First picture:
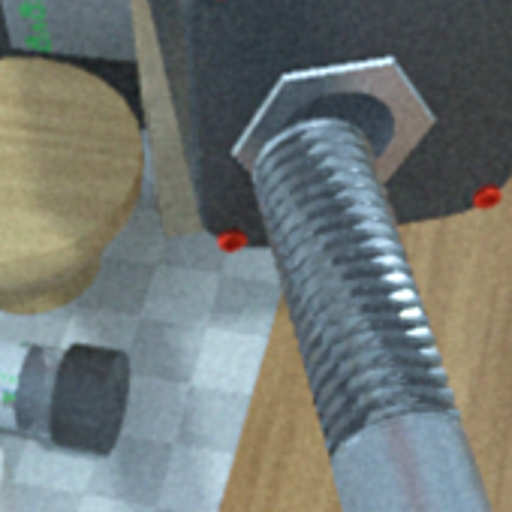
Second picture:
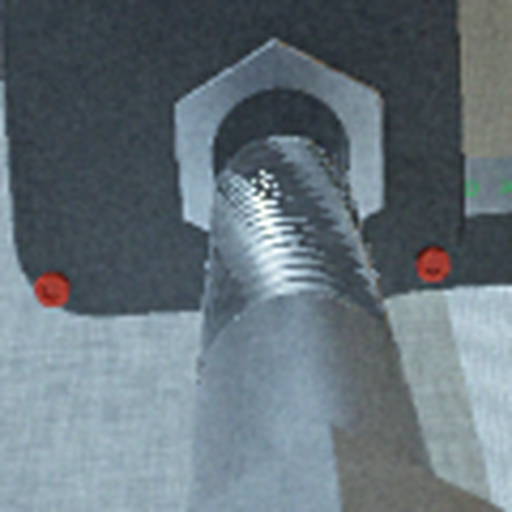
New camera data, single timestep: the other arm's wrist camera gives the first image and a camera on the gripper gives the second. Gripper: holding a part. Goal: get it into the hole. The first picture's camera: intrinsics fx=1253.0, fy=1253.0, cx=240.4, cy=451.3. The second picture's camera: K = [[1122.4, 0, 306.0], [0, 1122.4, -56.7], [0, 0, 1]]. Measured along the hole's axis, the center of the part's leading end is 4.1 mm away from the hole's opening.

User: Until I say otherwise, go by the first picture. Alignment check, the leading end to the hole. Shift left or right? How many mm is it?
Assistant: Right, 4.9 mm
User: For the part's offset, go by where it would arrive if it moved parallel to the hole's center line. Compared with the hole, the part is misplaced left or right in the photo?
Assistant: Left
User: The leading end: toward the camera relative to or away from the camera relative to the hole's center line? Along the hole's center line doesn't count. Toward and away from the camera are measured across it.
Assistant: Toward
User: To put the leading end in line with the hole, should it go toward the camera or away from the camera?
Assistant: Away
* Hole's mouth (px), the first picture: (334, 138)
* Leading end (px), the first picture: (310, 160)
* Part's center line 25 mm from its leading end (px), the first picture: (346, 280)
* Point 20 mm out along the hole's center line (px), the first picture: (364, 231)
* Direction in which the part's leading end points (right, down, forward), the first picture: [-0.20, -0.85, 0.50]
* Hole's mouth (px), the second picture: (281, 156)
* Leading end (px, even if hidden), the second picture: (281, 199)
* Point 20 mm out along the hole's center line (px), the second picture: (286, 200)
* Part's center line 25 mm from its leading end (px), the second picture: (288, 266)
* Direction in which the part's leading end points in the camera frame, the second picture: [-0.06, -0.09, 0.99]
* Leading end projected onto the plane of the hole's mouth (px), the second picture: (280, 190)
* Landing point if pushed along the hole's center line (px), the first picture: (304, 142)
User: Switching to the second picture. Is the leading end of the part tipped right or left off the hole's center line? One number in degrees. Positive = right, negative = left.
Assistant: 0
